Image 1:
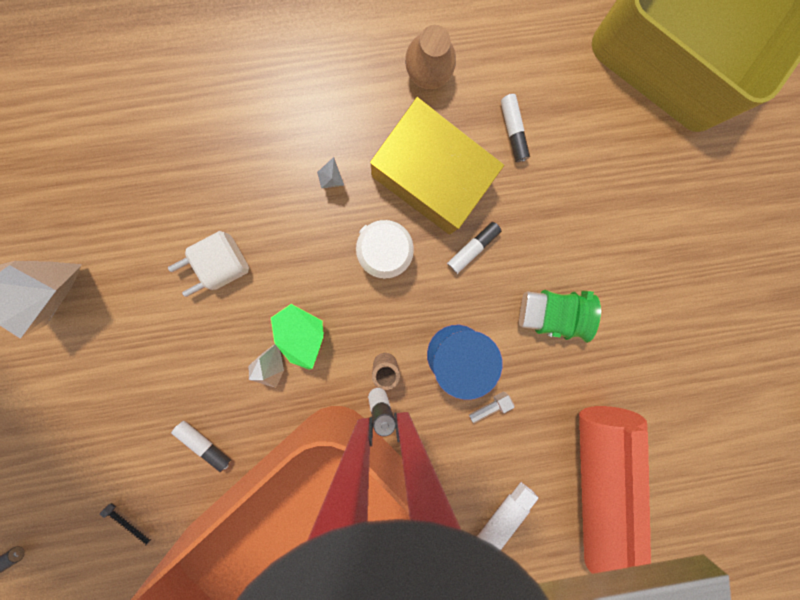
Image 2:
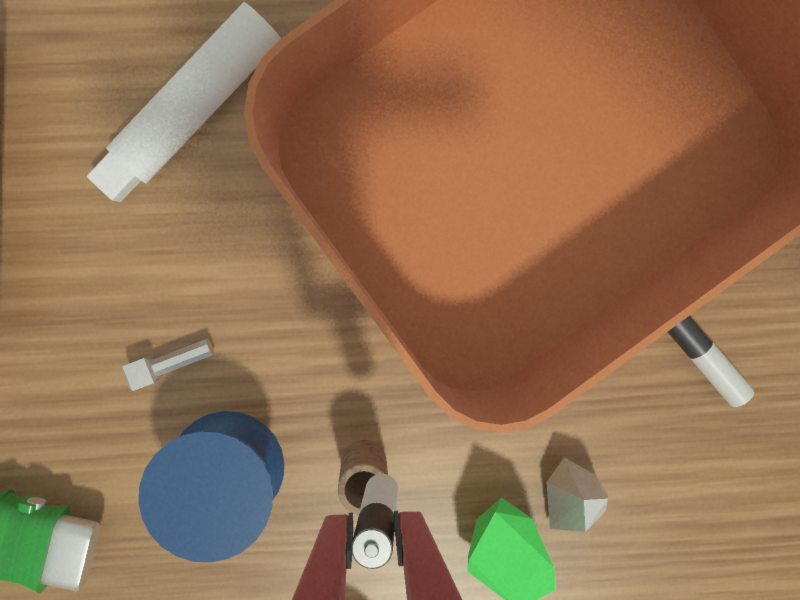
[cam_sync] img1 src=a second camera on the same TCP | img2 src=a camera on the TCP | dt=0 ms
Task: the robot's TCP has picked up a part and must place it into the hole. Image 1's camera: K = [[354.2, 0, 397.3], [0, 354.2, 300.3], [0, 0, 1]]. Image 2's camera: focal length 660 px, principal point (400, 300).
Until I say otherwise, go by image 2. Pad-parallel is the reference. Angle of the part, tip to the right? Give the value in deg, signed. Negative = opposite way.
5
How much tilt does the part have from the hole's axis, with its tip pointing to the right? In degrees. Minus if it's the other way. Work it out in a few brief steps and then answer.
Tip at (382, 489)
30 mm back along its center line: (375, 527)
If it were straight, that would be at (384, 526)
The difference has a component of 9.2 px to the left
At about 3.71 px/mm, that's 9.2 / 3.71 = 2.5 mm
Its back end leans asin(2.5 / 30) = 5° that way, so its tip points to the right
Answer: 5
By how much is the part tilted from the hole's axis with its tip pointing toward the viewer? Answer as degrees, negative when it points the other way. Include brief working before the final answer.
If it were straight, the part would be seen about 19° from end-on
It's seen about 19° from end-on
Its back end leans 19 - 19 = 0°
Answer: 0
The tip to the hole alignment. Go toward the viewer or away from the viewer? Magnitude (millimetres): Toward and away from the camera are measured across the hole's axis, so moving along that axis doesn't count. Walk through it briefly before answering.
Image 2: tip at (382, 489), hole at (363, 490)
Image 1: tip at (377, 396), hole at (385, 376)
Let g be the gap along the axis, d the offset away from image 2's camera, and s the offset to the right in image 2
s ≈ 6.1 mm
In image 2 it looks -0.1 mm out along the axis: 0.32 g + 0.95 d - 0.04 s = -0.1
In image 1 it looks 11.1 mm out along the axis: 0.26 g - 0.96 d + 0.07 s = 11.1
Solving: g = 18.5 mm, d = -6.1 mm
Answer: 6.1 mm away
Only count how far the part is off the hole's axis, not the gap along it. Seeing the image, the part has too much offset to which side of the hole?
The right
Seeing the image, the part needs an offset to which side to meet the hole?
The left
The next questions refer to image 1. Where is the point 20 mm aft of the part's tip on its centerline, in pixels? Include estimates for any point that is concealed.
(380, 408)
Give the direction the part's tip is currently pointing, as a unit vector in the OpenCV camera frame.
[-0.13, -0.04, 0.99]
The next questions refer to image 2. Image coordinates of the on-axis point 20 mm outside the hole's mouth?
(363, 511)
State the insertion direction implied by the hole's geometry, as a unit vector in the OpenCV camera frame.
[-0.05, -0.04, 1.00]
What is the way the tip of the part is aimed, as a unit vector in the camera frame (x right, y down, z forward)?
[0.03, -0.05, 1.00]
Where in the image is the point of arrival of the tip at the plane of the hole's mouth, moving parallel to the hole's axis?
(381, 471)
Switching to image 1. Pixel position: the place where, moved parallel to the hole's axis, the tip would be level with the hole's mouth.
(377, 387)
